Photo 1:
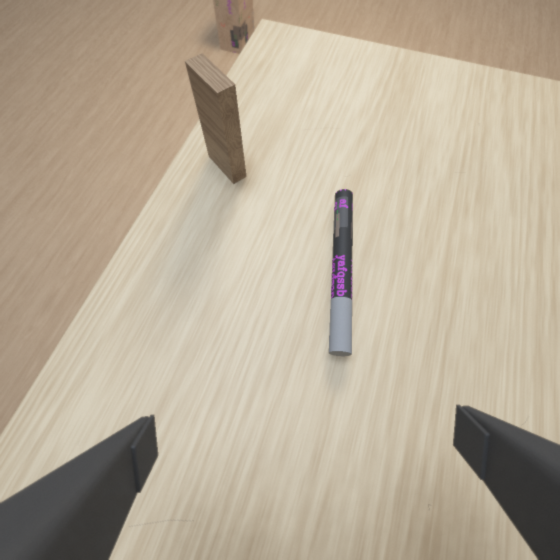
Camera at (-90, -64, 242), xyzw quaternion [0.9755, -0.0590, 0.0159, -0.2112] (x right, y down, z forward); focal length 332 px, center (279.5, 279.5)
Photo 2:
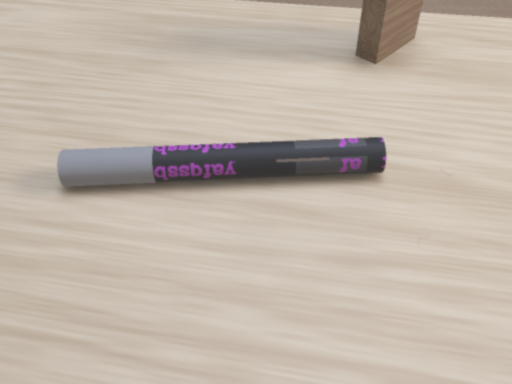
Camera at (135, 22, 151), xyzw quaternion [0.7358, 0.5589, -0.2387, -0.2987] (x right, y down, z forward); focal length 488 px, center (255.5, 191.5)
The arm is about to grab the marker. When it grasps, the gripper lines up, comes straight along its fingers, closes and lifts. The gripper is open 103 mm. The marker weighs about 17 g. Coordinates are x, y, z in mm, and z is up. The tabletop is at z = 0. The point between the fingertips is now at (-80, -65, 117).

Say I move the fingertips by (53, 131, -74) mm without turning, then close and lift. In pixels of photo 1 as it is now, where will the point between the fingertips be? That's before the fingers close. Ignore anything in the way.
(343, 222)

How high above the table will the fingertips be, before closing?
43 mm

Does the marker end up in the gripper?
No

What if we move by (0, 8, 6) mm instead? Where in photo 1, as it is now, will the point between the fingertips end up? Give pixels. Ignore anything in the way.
(304, 402)

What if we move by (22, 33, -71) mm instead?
(325, 364)

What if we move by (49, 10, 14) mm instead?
(454, 377)

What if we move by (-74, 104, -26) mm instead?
(135, 237)

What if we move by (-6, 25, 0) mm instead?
(280, 358)

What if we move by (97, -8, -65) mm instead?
(479, 421)

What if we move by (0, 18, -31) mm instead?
(295, 386)

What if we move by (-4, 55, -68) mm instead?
(276, 330)
